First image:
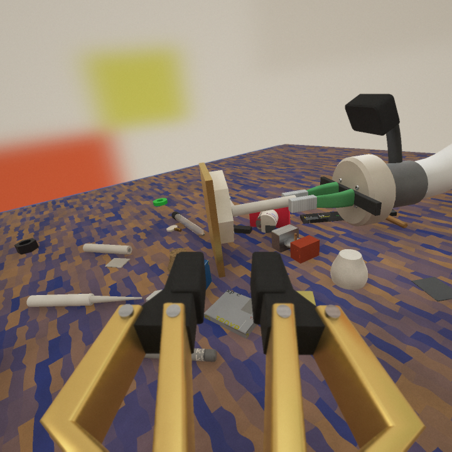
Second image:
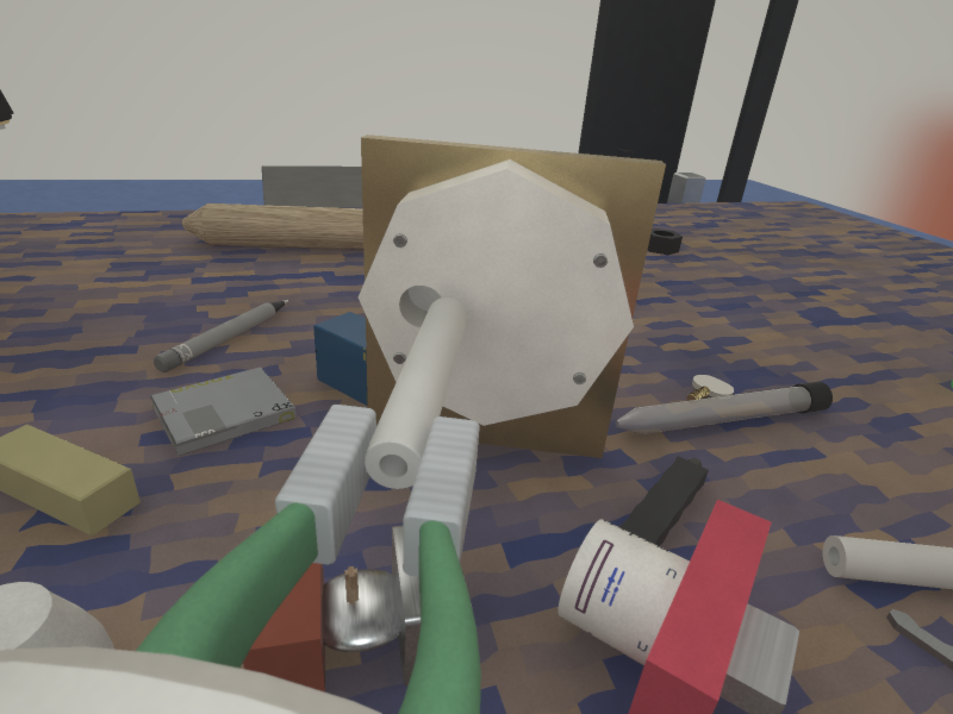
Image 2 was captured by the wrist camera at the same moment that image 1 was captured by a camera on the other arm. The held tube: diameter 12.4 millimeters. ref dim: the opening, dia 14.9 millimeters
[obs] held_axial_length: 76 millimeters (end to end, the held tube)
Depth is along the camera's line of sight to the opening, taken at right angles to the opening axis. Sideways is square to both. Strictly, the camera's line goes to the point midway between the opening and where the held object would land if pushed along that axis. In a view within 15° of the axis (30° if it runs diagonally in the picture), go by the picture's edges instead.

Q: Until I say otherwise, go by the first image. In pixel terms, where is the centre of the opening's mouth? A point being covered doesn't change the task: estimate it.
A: [230, 214]

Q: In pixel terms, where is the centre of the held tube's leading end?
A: [231, 211]

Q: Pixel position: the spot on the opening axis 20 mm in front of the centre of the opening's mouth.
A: [247, 211]

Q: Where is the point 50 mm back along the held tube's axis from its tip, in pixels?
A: [273, 203]

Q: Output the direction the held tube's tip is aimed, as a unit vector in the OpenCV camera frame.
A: [-0.98, 0.17, -0.09]

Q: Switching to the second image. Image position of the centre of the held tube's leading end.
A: [447, 315]

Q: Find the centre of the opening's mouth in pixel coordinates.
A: [421, 307]

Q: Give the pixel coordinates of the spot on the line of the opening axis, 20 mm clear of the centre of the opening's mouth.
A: [408, 333]

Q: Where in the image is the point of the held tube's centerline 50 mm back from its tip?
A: [417, 398]

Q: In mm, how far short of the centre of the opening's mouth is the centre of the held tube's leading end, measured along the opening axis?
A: 3 mm

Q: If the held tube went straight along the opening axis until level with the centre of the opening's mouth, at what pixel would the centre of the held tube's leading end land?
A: [449, 311]

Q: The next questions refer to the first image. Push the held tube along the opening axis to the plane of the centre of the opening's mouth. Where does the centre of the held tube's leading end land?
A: [228, 211]

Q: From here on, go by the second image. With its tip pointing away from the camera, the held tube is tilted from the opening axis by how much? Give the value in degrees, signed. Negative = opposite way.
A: 1

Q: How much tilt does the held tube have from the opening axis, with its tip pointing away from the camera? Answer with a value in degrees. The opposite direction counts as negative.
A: 1
